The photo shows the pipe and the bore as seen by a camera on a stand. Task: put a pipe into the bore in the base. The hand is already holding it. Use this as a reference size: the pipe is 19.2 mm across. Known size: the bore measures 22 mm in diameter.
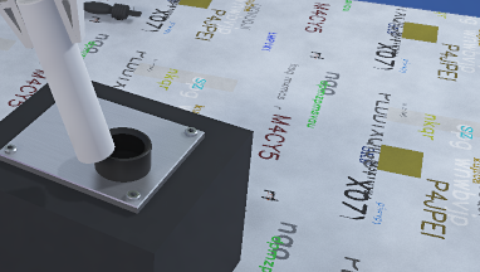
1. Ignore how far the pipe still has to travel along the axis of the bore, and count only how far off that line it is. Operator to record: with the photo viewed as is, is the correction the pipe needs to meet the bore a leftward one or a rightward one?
Rightward

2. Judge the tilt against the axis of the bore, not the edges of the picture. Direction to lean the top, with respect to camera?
Toward the camera.

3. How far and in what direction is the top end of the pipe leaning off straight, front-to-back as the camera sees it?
2° away from the camera

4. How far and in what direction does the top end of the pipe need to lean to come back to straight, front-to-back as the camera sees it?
2° toward the camera

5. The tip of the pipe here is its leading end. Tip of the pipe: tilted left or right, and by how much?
Right by 17°

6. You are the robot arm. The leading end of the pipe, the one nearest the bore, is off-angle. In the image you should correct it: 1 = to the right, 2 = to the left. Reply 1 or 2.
2

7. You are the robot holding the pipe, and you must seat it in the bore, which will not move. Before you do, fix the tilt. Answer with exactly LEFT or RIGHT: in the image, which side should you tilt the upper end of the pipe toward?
RIGHT

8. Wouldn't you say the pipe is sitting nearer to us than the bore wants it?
Yes

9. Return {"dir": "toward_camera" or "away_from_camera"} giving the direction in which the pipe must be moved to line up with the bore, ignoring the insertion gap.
{"dir": "away_from_camera"}
